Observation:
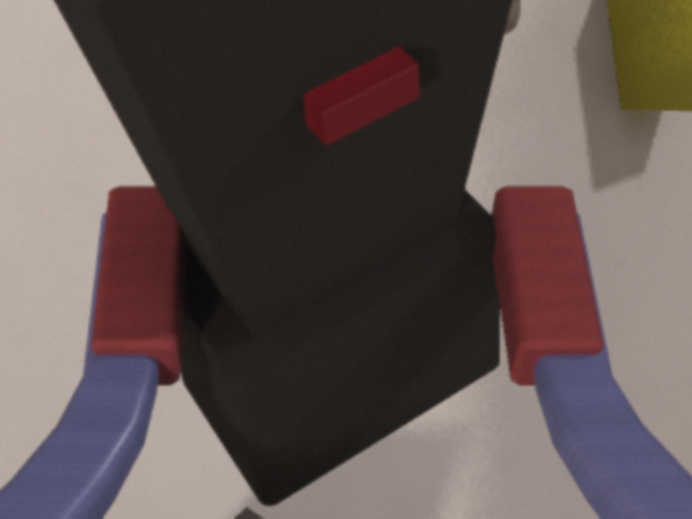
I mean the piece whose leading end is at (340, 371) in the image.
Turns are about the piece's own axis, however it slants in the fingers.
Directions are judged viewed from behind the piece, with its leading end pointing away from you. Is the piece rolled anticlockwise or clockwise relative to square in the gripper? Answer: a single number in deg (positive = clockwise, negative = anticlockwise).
-31
